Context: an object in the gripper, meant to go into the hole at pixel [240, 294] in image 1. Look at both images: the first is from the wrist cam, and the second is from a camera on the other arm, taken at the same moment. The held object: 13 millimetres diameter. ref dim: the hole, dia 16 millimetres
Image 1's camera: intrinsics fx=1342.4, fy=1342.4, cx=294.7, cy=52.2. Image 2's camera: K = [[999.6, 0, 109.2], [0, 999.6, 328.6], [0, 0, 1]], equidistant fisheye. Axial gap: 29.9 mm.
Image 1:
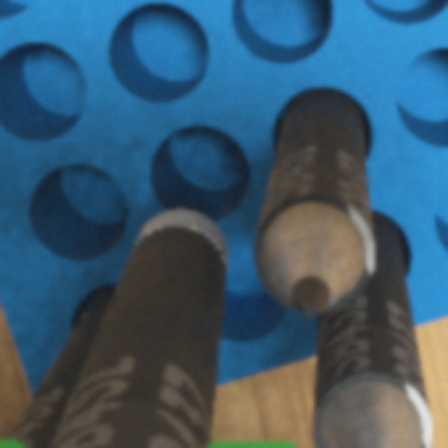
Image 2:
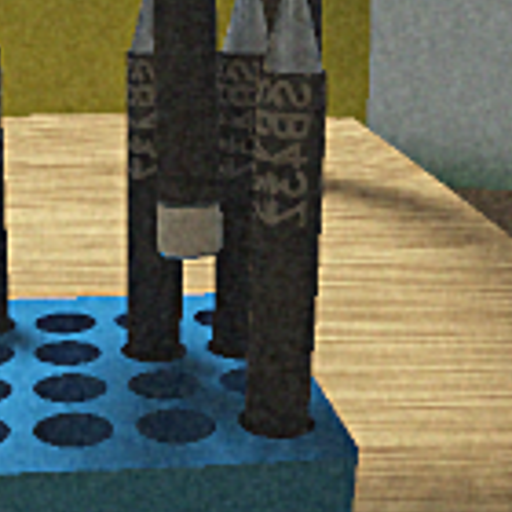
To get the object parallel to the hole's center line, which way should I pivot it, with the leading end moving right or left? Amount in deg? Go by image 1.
Right, 3°
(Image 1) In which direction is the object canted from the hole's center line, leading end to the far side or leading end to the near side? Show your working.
If it were straight, the object would be seen about 17° from end-on
It's seen about 13° from end-on
Its rear end leans 17 - 13 = 4° to the near side, so its leading end points to the far side
Answer: Far side
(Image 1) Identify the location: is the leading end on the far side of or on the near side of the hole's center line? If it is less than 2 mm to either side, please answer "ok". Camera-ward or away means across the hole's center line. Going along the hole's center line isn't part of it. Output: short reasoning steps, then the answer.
Image 1: leading end at [181, 255], hole at [240, 294]
Image 2: leading end at [189, 253], hole at [256, 380]
Let g be the gap along the axis, d the offset away from image 1's camera, and s the offset to the right in image 1
s ≈ -10.1 mm
In image 1 it looks -3.2 mm out along the axis: 0.3 g + 0.95 d + 0.07 s = -3.2
In image 2 it looks 25.6 mm out along the axis: 0.92 g - 0.16 d + 0.36 s = 25.6
Solving: g = 29.7 mm, d = -12.0 mm
Answer: Near side
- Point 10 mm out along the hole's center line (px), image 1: [235, 313]
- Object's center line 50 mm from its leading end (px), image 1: [153, 367]
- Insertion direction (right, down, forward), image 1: [0.03, -0.12, 0.99]
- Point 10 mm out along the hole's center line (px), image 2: [258, 338]
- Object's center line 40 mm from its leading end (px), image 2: [185, 59]
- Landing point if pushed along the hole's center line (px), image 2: [186, 385]
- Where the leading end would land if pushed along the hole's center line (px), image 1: [203, 205]
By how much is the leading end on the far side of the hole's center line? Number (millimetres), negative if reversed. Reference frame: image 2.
-3.9
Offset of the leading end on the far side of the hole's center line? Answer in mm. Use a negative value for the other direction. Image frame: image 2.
-3.9
